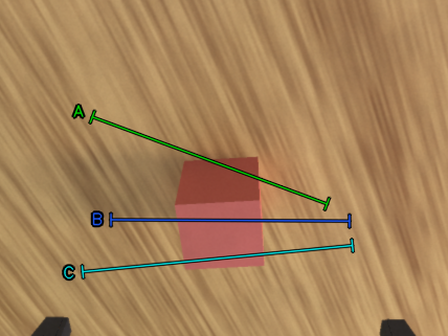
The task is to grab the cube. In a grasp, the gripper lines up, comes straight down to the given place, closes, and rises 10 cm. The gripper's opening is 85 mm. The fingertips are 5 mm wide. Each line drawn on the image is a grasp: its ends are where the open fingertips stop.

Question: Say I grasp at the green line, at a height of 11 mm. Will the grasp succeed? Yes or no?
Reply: No
